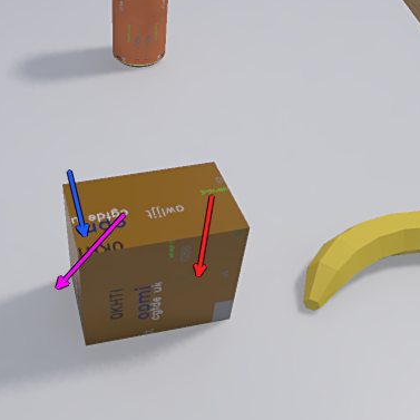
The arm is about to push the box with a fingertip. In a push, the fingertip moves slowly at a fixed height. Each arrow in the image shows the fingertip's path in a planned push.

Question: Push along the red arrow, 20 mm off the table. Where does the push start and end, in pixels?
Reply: From (211, 196) to (198, 274)

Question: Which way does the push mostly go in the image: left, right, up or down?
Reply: down

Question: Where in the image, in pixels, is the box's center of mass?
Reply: (149, 254)

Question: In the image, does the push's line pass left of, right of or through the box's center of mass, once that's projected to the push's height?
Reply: Right of it

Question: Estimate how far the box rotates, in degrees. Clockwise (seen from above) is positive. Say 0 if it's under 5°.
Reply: 40
